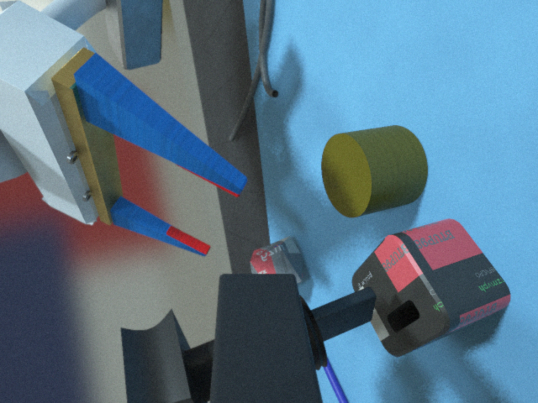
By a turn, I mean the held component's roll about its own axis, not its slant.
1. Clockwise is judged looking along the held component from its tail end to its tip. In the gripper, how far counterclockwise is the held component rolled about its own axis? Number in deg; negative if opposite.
-12

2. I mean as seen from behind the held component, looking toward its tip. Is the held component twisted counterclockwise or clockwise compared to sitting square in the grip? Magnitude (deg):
12° clockwise
